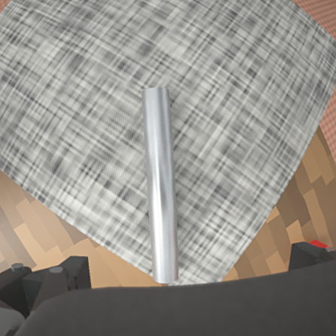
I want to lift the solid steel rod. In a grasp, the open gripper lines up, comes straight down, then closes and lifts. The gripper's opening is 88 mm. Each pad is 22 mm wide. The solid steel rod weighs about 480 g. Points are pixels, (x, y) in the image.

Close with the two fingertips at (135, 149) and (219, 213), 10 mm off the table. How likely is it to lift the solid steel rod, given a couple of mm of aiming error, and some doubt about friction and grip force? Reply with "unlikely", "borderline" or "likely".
borderline
